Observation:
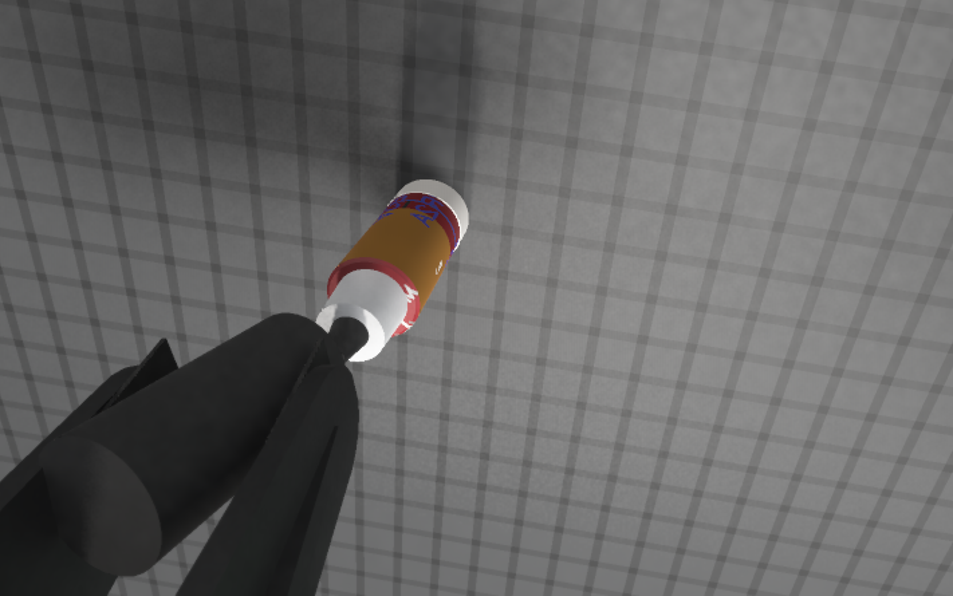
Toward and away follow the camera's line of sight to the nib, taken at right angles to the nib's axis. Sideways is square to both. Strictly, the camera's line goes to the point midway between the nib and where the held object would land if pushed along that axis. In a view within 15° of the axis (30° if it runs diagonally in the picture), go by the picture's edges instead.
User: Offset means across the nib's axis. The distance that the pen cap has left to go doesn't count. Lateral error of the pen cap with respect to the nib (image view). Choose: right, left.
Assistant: Left

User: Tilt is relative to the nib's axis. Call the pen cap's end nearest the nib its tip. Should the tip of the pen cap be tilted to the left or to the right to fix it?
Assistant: The tip should be tilted to the left.

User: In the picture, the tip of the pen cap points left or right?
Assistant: right

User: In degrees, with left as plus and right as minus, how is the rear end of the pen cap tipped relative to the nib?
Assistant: +15°
